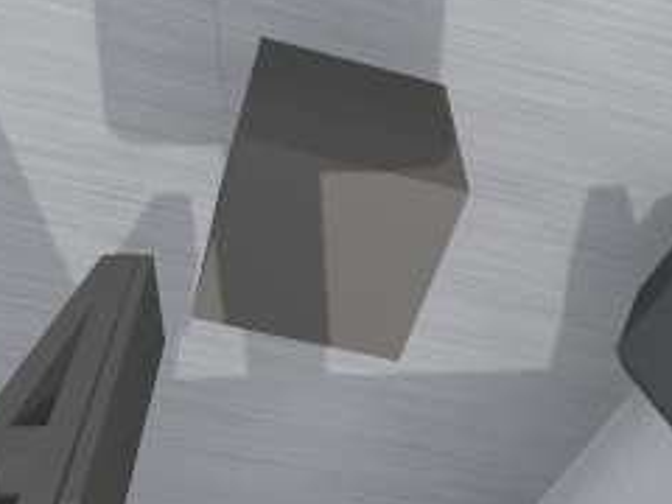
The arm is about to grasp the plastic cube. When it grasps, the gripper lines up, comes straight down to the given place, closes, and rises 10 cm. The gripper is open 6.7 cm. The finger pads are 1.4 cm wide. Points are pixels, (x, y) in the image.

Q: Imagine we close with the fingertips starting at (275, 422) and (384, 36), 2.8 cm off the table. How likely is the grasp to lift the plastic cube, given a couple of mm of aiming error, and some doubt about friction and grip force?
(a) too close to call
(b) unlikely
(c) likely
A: a
